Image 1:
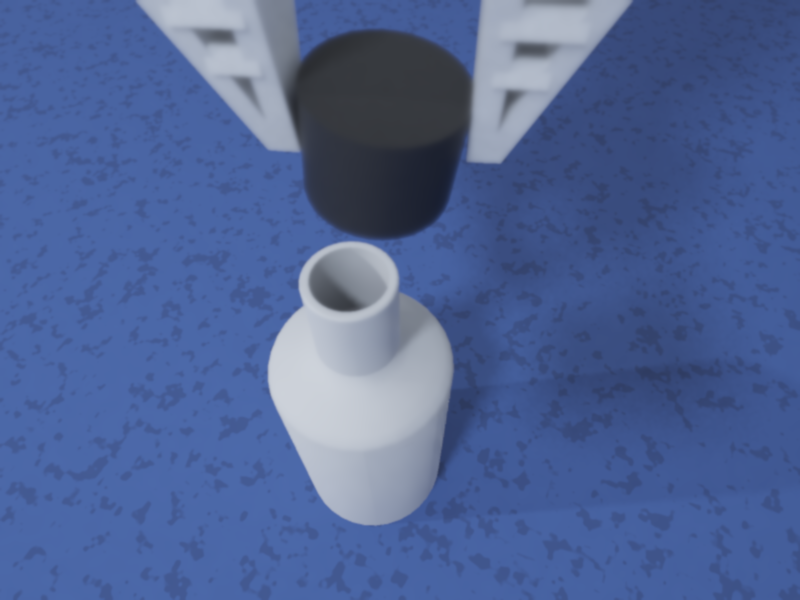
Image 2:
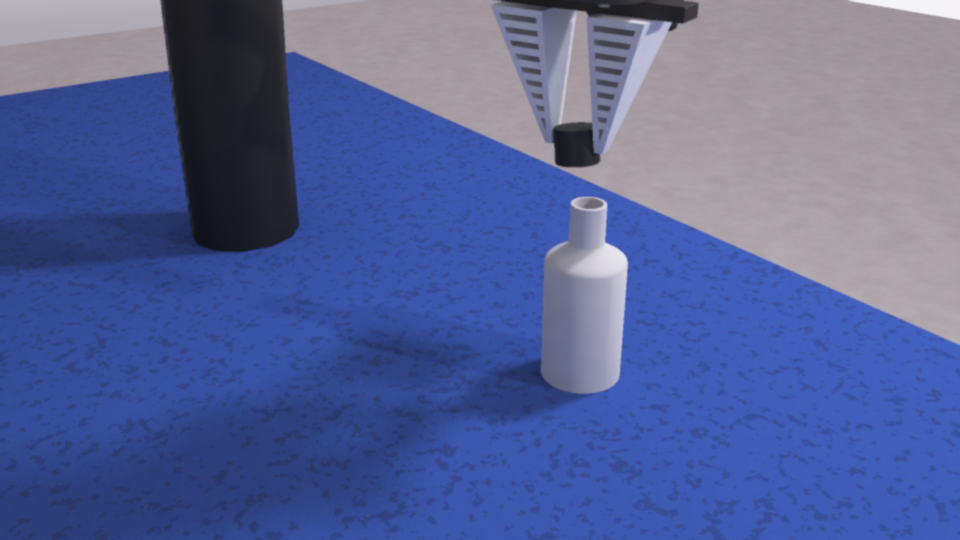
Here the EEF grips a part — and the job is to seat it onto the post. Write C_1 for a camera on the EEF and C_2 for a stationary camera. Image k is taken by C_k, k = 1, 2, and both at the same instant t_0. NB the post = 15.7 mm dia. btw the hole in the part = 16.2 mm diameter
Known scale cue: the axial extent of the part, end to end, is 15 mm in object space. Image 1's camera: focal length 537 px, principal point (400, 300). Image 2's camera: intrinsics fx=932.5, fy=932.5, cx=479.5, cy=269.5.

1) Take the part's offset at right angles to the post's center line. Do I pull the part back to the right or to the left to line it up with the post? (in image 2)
right

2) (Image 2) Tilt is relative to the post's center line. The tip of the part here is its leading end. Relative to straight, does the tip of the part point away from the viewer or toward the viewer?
toward

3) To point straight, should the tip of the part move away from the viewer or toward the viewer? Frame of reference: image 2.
away

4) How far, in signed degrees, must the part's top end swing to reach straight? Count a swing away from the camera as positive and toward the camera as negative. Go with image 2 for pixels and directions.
-6.3°

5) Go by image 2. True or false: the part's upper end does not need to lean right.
false
